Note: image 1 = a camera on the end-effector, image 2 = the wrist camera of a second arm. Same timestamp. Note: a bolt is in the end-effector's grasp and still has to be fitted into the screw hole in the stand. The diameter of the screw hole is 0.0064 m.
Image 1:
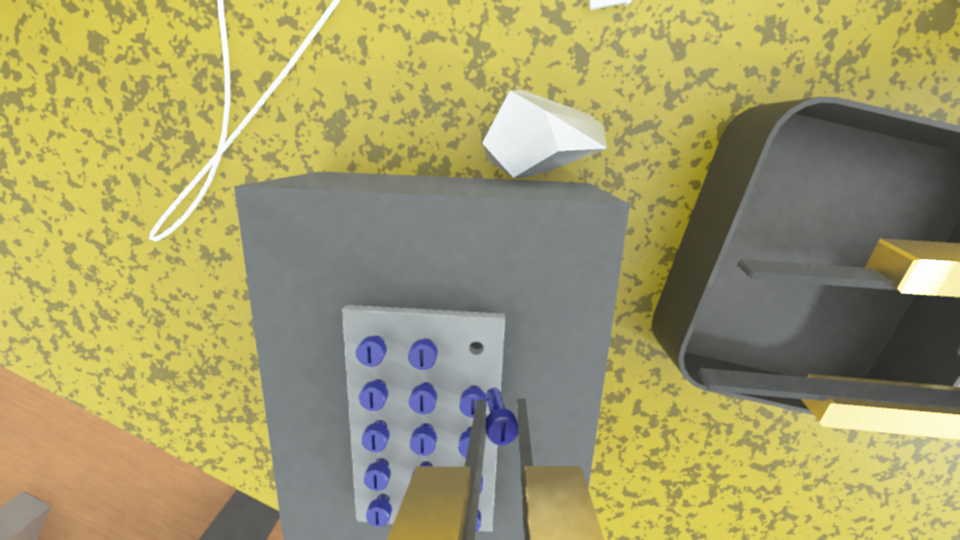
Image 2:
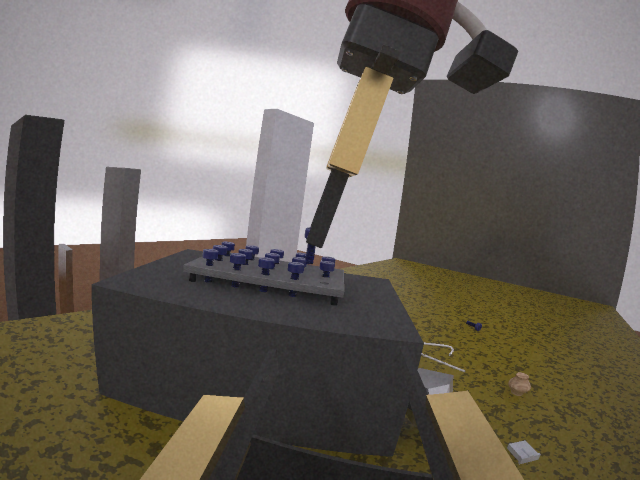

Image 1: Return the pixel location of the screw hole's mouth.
(476, 348)
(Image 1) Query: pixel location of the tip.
(493, 393)
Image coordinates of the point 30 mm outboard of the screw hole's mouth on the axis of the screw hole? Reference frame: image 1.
(470, 388)
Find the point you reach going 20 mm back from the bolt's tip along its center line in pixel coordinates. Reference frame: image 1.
(501, 425)
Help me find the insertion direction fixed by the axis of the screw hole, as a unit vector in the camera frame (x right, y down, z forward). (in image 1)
[0.06, -0.30, 0.95]
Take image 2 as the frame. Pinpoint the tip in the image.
(308, 263)
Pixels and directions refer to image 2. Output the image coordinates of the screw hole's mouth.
(324, 283)
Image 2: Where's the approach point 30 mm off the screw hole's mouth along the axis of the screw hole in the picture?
(330, 240)
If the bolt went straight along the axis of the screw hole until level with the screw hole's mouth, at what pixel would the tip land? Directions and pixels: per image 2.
(306, 283)
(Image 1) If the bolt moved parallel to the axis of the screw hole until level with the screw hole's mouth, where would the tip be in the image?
(493, 374)
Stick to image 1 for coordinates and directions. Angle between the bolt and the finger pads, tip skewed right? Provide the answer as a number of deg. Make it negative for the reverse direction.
-10
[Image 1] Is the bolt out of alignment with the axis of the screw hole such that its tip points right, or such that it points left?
left
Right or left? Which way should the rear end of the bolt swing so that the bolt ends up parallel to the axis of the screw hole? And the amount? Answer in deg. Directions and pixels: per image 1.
left, 10°
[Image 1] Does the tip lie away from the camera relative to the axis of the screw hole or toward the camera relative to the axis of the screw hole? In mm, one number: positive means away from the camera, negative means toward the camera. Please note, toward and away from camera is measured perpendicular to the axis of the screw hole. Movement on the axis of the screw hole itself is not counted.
11.8
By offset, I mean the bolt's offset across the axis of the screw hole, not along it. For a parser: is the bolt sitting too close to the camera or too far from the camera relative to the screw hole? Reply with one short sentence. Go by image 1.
It is too far from the camera.
